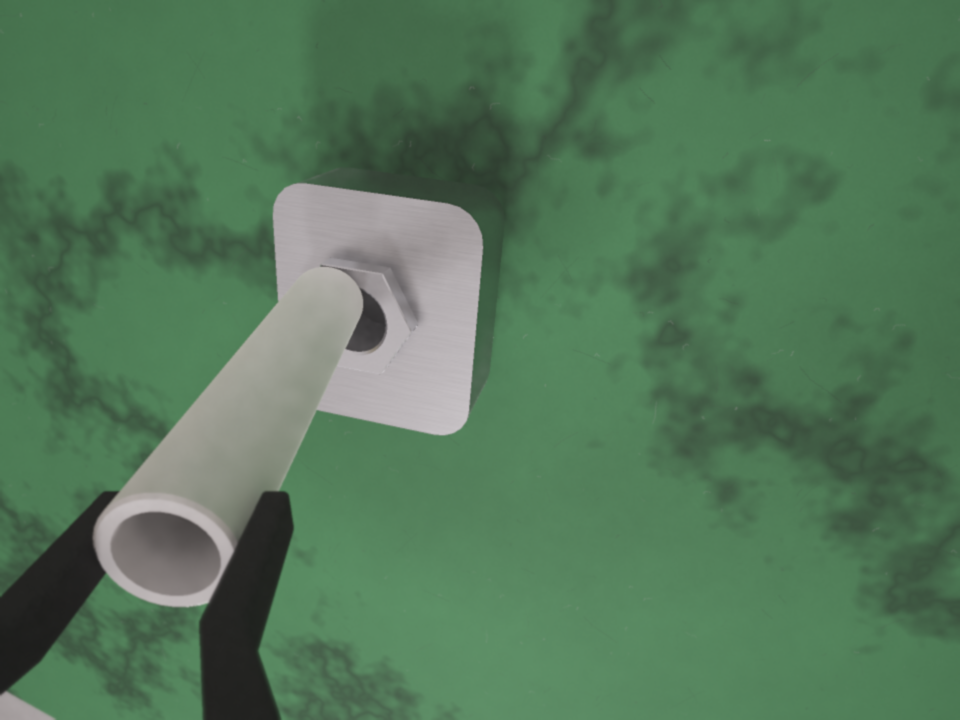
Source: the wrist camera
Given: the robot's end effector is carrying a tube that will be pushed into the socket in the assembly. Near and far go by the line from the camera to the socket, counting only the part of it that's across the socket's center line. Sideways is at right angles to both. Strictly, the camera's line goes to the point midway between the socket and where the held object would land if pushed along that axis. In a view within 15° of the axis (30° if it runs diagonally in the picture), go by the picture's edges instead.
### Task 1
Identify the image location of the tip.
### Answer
(327, 301)
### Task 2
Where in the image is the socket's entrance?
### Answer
(351, 321)
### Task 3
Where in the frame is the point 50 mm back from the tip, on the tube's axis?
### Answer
(284, 368)
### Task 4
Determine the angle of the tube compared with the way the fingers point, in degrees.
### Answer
0 degrees
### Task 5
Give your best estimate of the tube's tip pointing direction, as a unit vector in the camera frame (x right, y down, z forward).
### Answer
[0.00, -0.42, 0.91]
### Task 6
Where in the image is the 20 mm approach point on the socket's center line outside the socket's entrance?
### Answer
(324, 345)
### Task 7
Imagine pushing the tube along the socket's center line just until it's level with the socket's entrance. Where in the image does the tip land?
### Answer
(331, 298)
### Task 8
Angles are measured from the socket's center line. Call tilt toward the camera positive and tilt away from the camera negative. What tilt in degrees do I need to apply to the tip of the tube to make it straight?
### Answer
+11°
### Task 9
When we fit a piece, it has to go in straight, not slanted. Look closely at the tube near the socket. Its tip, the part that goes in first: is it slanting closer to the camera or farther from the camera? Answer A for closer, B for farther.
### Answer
B
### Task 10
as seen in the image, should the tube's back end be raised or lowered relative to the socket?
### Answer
it should be raised.
